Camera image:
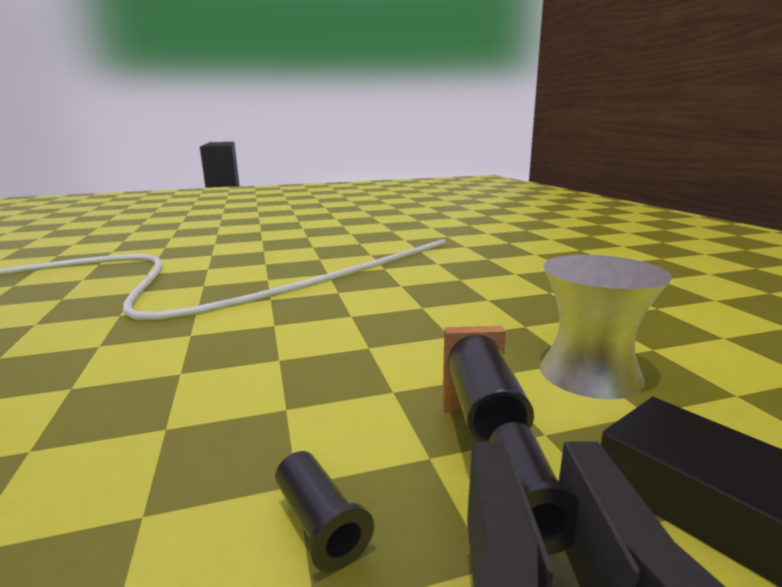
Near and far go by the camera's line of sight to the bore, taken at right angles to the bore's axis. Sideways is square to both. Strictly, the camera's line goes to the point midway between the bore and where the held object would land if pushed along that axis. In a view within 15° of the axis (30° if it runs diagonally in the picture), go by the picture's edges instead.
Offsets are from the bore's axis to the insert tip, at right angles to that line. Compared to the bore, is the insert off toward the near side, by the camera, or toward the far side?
Toward the far side, 1.6 mm.
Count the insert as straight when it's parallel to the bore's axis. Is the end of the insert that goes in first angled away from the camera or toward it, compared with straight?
away
